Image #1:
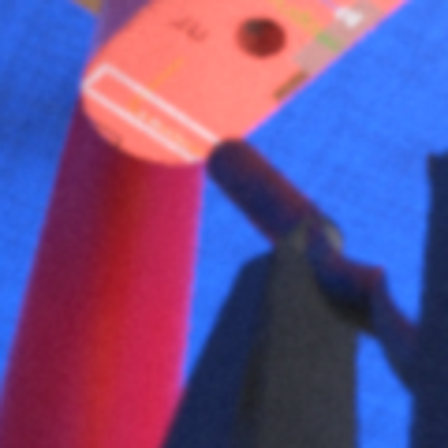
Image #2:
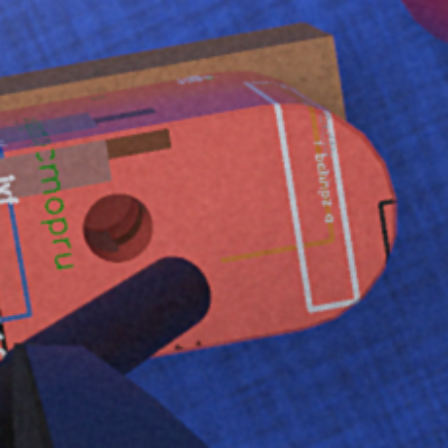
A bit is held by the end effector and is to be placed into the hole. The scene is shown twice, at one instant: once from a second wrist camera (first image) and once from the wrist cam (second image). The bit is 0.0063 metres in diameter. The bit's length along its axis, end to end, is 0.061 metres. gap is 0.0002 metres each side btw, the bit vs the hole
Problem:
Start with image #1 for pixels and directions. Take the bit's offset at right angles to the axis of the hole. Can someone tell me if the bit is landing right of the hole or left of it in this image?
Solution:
It's landing left of it.
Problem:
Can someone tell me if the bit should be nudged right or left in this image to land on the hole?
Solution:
It should be nudged right.
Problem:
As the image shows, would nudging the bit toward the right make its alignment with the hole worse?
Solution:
No
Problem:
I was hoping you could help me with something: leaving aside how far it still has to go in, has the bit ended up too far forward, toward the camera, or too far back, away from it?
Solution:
back
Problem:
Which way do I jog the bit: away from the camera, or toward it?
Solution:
toward
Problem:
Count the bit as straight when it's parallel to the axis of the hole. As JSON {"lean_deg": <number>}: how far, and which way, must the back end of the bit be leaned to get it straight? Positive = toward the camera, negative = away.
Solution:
{"lean_deg": -25}
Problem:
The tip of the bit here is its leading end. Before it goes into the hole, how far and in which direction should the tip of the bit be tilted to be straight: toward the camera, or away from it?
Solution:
25° toward the camera
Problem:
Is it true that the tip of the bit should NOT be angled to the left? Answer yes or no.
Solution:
yes
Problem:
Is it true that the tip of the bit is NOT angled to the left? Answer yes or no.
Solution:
no
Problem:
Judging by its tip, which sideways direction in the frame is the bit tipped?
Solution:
Left
